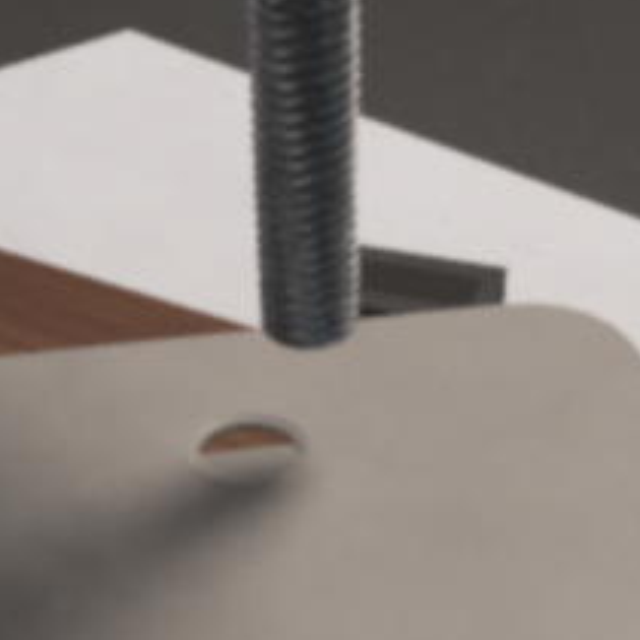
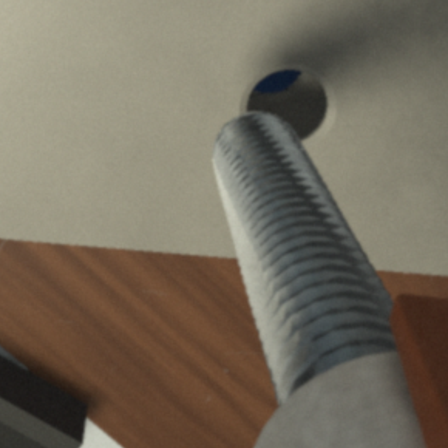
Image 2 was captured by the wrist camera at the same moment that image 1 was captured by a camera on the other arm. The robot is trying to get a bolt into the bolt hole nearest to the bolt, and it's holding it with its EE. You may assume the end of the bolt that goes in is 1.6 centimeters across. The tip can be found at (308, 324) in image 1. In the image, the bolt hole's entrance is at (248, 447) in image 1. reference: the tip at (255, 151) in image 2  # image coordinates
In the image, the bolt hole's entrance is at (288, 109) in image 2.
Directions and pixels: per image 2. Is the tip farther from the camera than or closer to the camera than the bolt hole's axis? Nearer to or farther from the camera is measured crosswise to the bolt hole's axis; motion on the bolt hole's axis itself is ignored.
Closer

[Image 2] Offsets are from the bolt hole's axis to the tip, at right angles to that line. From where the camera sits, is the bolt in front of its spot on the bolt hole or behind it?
in front

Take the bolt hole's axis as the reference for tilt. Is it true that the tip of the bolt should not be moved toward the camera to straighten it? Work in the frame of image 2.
No

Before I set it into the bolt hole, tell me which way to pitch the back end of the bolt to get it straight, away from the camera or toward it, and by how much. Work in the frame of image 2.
Away from the camera by 3°

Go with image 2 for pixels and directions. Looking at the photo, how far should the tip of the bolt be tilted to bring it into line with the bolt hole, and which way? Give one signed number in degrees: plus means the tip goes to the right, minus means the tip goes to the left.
4°

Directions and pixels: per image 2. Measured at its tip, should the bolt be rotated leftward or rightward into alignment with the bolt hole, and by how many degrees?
Rightward, 4°
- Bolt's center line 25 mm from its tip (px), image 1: (306, 188)
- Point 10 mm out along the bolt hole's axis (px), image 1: (247, 397)
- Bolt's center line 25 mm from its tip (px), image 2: (283, 218)
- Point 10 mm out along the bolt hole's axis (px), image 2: (296, 130)
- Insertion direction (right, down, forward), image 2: [-0.01, -0.33, 0.94]
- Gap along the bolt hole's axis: 24 mm
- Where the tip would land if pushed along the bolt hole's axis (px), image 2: (242, 98)
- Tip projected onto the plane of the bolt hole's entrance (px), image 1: (308, 445)
